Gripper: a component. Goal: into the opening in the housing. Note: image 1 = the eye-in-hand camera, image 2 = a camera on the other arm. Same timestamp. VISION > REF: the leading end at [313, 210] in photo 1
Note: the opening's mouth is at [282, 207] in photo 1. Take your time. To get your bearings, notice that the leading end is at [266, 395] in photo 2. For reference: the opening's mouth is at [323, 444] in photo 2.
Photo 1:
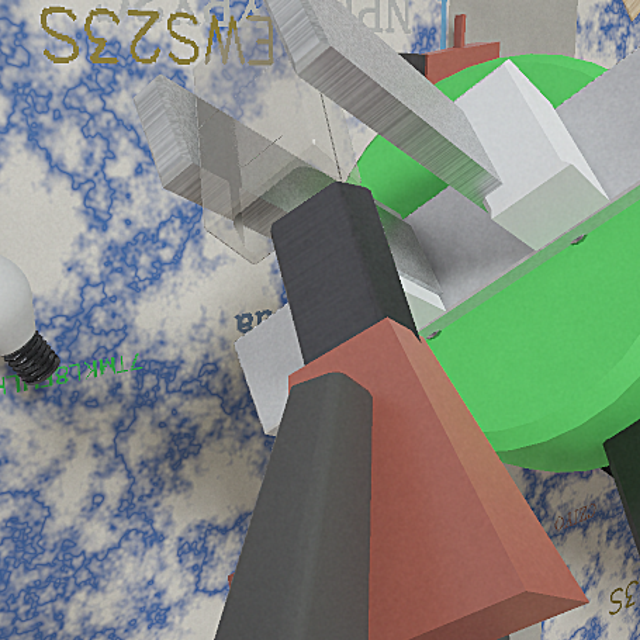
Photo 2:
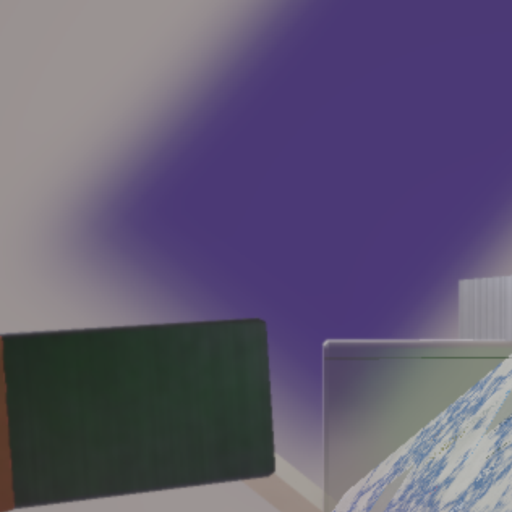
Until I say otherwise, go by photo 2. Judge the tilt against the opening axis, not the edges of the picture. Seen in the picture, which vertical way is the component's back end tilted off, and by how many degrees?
Down, 5°

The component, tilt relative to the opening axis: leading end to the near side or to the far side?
far side

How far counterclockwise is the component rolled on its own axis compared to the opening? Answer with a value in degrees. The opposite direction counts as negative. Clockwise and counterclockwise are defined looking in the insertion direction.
-1

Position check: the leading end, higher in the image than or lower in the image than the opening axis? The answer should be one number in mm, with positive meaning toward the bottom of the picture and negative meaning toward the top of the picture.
-4

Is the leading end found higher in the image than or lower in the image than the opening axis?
higher
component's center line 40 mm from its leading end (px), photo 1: [404, 525]
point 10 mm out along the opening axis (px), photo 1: [291, 260]
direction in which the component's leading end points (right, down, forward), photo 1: [-0.24, -0.84, 0.49]
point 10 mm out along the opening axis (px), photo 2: [206, 447]
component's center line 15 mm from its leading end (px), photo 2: [82, 412]
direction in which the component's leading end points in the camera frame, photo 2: [0.90, -0.07, 0.42]
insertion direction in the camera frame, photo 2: [0.98, 0.00, 0.20]
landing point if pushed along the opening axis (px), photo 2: [323, 394]
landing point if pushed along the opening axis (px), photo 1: [308, 185]

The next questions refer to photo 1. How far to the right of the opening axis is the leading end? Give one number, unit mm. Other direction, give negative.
4

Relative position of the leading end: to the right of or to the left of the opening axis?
right
